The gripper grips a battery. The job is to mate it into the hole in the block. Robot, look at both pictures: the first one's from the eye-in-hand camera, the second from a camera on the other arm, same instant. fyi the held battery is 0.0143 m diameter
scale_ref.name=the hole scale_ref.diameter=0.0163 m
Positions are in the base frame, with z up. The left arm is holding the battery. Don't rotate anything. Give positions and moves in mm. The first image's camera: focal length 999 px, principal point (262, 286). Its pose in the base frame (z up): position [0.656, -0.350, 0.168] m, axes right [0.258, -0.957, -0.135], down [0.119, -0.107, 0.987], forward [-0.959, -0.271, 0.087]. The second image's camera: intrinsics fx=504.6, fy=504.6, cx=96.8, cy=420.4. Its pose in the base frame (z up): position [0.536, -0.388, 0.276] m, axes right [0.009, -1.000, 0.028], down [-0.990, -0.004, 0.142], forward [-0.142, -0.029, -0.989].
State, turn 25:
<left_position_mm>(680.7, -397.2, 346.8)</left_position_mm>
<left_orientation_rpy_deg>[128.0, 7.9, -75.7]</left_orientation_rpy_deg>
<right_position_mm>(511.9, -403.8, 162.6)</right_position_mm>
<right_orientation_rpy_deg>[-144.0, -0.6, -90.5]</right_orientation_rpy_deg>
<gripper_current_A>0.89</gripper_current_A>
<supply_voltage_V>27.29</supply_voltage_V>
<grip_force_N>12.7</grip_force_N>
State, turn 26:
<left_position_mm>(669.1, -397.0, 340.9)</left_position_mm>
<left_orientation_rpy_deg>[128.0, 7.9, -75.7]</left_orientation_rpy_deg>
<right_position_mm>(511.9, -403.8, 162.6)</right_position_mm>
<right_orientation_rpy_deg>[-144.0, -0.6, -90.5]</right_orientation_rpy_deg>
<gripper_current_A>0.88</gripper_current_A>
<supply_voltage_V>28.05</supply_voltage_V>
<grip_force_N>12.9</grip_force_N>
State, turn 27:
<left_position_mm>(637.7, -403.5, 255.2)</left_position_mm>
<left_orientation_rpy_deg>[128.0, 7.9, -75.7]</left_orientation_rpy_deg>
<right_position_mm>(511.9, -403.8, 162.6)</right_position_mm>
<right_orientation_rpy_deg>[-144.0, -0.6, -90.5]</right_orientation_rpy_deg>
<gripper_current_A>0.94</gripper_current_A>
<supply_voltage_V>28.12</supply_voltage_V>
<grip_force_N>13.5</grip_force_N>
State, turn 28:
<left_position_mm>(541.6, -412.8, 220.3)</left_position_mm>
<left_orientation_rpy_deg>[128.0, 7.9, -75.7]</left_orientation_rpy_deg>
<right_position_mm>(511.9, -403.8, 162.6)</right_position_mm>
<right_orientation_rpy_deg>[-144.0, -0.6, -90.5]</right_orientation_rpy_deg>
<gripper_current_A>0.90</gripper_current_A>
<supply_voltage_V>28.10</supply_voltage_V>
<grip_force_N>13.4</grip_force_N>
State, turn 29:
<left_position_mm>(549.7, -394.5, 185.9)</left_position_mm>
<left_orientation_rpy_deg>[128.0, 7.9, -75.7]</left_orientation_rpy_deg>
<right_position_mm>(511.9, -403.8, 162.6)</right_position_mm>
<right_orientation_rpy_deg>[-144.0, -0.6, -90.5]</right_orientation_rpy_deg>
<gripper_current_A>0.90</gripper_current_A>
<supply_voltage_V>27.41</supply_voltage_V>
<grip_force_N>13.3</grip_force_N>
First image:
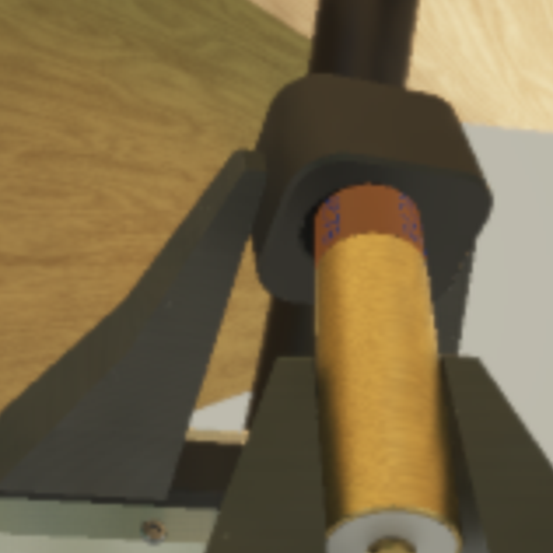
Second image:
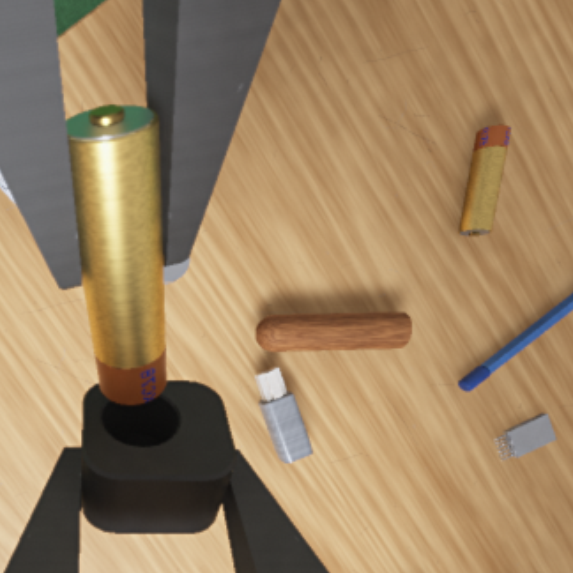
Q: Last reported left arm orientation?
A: [128.0, 7.9, -75.7]
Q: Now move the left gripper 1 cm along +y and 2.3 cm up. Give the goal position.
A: (549.7, -384.5, 208.9)
